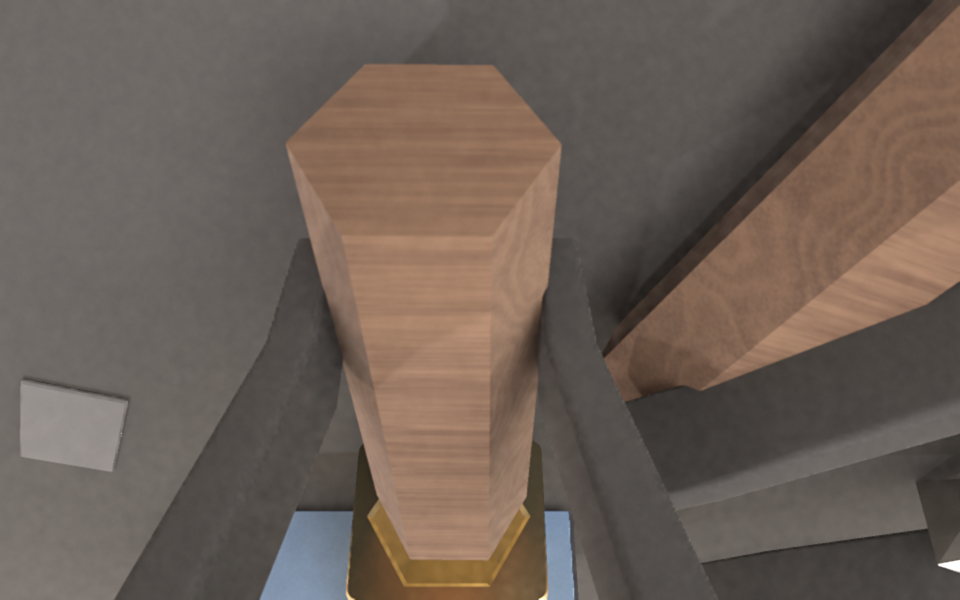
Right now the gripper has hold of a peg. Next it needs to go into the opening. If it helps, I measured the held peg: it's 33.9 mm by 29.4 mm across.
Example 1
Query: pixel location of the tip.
(451,495)

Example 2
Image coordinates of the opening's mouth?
(448,516)

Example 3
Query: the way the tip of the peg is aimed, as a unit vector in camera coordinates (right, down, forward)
[0.00, 0.58, 0.82]

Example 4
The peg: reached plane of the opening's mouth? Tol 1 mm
no

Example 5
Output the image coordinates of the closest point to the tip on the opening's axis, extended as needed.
(447,502)

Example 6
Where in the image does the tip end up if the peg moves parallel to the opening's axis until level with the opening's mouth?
(452,509)

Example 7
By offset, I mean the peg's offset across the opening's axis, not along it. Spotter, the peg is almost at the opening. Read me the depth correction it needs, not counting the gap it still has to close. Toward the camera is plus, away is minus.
+2 mm

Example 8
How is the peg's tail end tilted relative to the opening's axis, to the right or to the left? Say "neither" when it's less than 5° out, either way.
neither

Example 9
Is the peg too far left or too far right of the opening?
right

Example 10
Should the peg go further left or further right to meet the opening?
left

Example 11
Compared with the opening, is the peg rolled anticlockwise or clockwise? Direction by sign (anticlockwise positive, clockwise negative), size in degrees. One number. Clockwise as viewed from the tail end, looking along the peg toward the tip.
-1

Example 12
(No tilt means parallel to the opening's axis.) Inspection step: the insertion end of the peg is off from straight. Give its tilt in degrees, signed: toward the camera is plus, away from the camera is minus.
-2°

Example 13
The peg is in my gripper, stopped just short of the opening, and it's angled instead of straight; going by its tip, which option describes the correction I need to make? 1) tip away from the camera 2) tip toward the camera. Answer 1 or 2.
2
